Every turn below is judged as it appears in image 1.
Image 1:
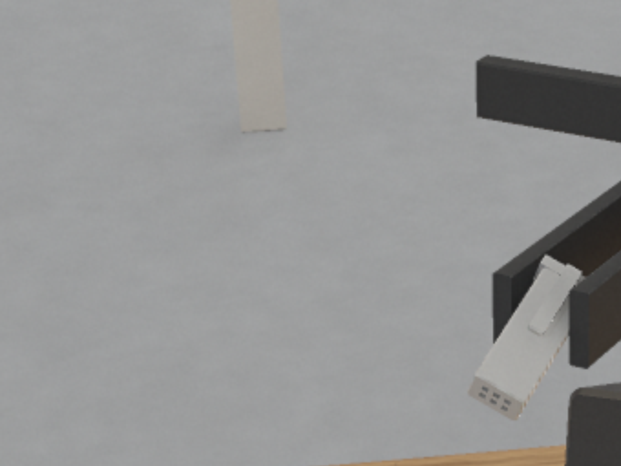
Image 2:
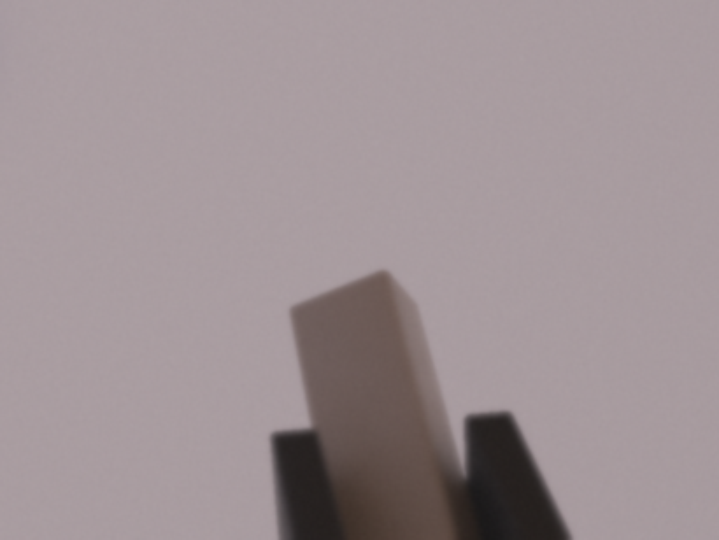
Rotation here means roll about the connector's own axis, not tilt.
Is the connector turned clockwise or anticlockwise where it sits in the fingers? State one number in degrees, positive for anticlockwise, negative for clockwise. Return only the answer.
-27.5
